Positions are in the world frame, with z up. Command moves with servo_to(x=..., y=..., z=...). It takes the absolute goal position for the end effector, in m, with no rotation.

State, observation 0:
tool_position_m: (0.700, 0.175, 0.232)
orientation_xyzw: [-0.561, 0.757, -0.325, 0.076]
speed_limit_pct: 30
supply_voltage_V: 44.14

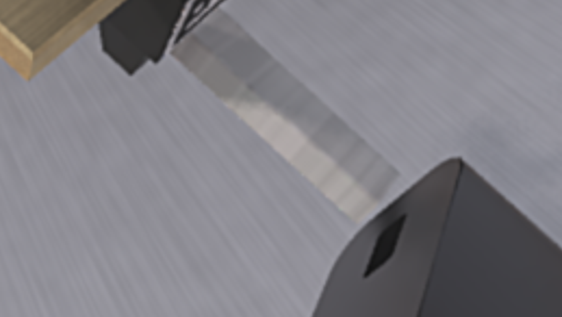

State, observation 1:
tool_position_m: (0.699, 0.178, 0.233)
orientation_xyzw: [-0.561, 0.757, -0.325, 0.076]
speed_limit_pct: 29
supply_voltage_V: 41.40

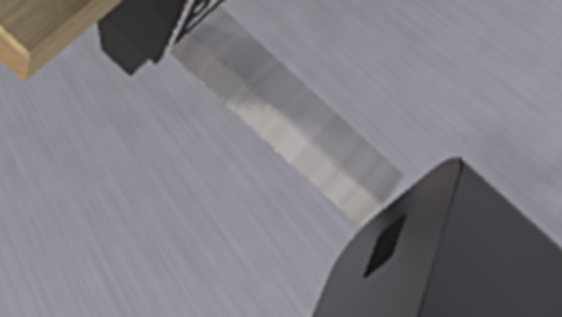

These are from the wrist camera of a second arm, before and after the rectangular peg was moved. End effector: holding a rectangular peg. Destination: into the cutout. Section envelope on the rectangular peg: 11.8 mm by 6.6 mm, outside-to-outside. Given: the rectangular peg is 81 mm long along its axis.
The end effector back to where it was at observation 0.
servo_to(x=0.700, y=0.175, z=0.232)
